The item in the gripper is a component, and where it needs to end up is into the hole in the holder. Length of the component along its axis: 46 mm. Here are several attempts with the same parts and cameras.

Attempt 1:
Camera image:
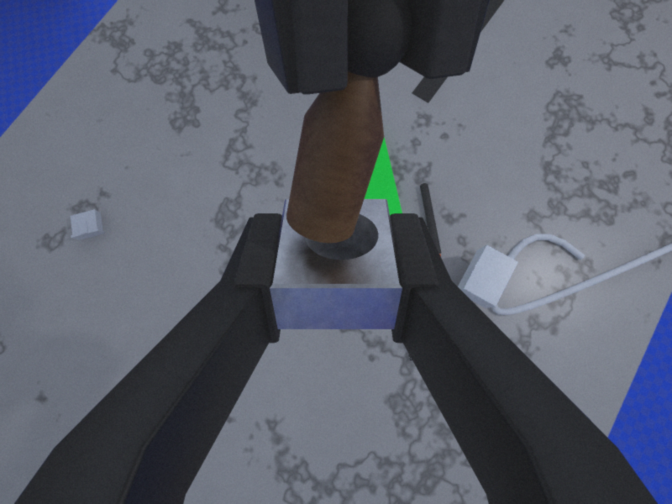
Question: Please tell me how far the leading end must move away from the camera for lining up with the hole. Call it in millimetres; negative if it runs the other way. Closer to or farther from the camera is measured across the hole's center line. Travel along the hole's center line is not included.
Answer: 2

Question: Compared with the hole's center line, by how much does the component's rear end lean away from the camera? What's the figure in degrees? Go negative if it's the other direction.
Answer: 7

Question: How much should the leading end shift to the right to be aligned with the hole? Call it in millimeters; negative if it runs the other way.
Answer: 5

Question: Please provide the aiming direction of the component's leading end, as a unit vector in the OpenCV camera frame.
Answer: [-0.23, 0.78, 0.59]

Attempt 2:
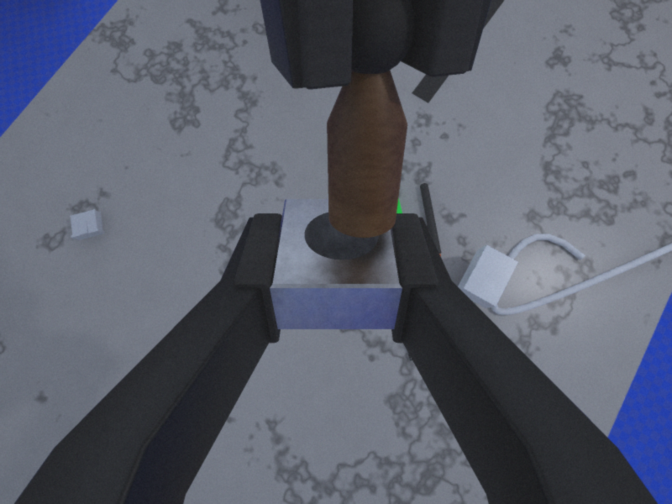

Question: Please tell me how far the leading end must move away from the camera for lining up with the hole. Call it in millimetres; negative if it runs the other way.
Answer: -2

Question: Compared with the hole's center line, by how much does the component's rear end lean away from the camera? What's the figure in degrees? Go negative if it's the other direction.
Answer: 4

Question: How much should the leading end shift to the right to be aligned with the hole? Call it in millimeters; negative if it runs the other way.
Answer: -5

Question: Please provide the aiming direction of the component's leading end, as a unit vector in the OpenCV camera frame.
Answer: [0.00, 0.76, 0.65]

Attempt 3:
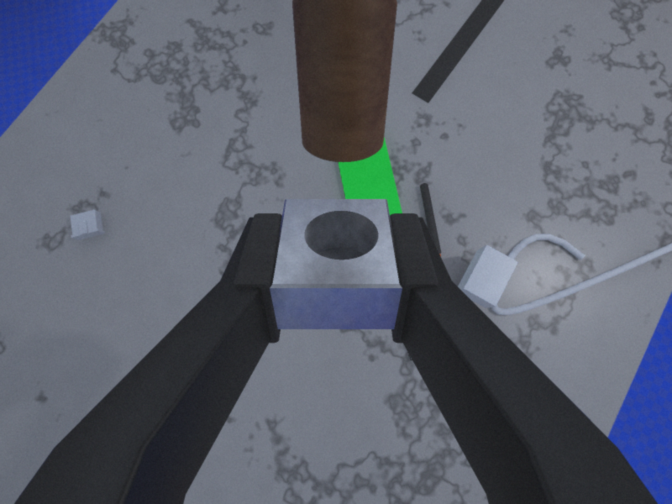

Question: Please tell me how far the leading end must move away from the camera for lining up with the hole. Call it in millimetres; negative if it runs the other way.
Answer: 0

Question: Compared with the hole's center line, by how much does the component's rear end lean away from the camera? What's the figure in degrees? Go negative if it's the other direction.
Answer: 0

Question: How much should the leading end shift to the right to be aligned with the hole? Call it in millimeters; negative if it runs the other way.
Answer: 0

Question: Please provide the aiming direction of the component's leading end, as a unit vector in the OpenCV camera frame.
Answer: [0.00, 0.71, 0.70]

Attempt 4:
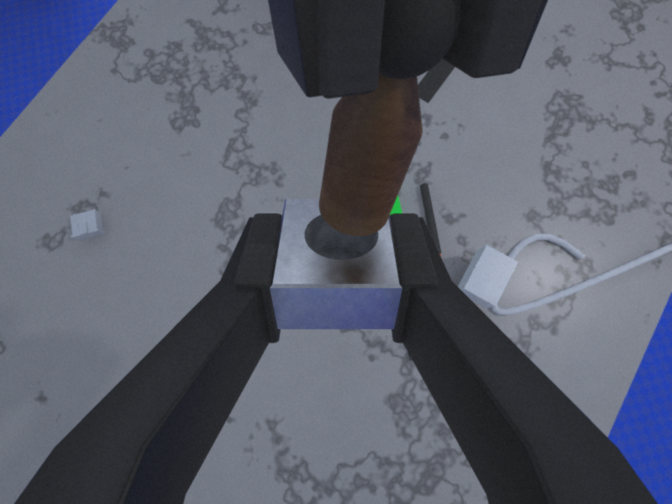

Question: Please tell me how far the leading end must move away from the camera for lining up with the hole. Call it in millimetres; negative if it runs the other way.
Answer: 1

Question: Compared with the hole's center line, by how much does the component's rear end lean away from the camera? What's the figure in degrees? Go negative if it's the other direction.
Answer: -11

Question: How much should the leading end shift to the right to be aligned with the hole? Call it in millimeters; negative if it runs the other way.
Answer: -3

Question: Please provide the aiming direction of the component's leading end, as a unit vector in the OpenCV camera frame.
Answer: [-0.14, 0.56, 0.82]

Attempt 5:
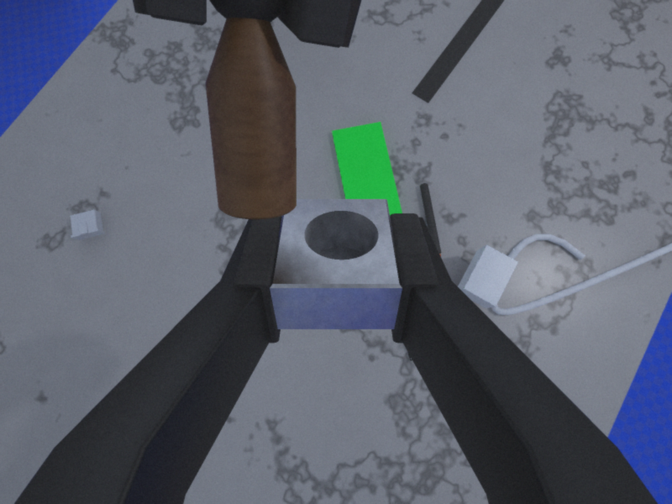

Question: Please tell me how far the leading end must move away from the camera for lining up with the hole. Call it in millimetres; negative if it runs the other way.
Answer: 3

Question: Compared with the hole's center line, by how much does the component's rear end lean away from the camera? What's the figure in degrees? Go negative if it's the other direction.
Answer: 17

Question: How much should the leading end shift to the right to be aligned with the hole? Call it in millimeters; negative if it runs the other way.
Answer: 18

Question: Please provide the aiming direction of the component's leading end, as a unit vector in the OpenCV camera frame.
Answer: [-0.05, 0.89, 0.45]

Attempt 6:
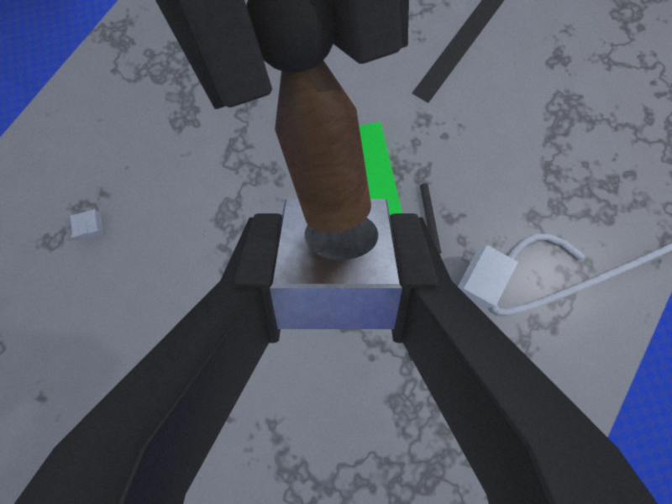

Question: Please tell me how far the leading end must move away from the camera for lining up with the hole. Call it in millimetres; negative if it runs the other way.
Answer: -2

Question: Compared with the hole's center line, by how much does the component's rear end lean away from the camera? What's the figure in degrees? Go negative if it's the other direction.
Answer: -2

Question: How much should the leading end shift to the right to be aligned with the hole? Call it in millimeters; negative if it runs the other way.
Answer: 1

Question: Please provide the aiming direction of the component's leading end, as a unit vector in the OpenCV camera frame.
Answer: [0.19, 0.68, 0.71]
